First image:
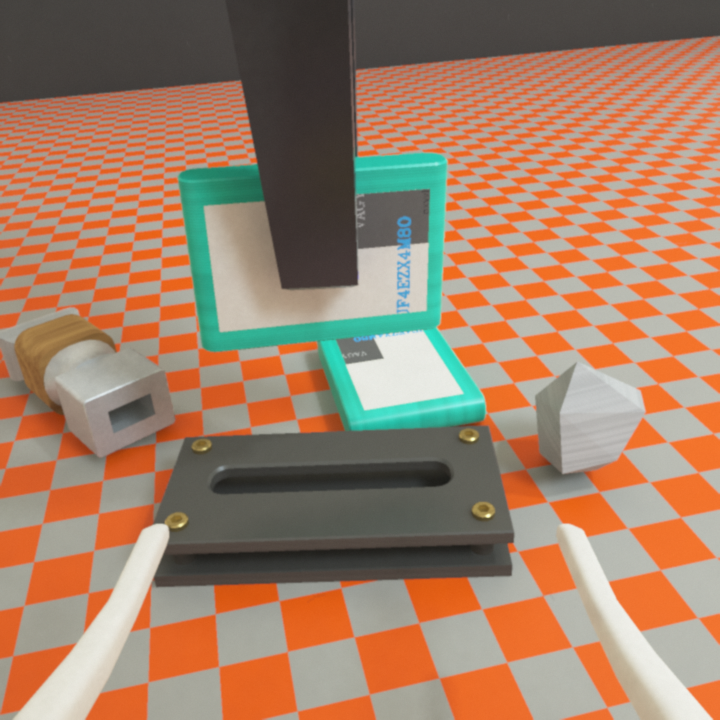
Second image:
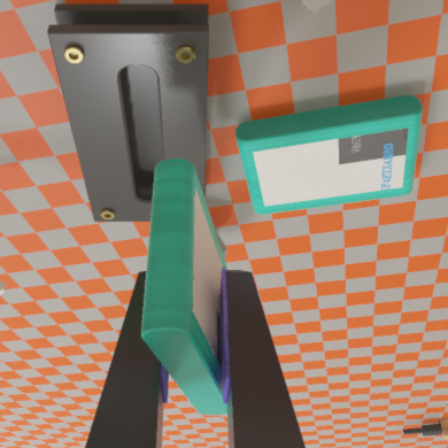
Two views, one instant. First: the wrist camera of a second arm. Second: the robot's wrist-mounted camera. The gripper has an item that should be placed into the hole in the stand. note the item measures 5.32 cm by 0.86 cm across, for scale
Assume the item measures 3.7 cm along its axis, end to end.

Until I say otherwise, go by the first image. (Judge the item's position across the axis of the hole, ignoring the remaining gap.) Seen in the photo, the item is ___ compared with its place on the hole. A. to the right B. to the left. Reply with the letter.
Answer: A
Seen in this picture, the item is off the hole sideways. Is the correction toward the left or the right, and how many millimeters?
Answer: Toward the left, 1.5 mm
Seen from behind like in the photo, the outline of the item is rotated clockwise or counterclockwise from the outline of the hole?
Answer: counterclockwise
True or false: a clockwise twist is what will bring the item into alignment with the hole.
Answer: True
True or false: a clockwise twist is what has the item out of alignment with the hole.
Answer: False
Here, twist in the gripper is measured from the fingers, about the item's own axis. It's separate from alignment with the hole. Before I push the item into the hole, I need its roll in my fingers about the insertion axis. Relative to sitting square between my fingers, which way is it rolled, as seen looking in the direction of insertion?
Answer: Counterclockwise
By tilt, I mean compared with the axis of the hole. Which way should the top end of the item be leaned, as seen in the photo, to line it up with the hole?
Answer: Left
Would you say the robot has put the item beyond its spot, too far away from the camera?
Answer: Yes
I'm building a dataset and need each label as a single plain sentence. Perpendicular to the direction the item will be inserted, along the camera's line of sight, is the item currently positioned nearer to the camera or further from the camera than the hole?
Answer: It is positioned further from the camera.
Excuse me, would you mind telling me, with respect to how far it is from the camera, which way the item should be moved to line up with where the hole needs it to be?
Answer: Nearer the camera
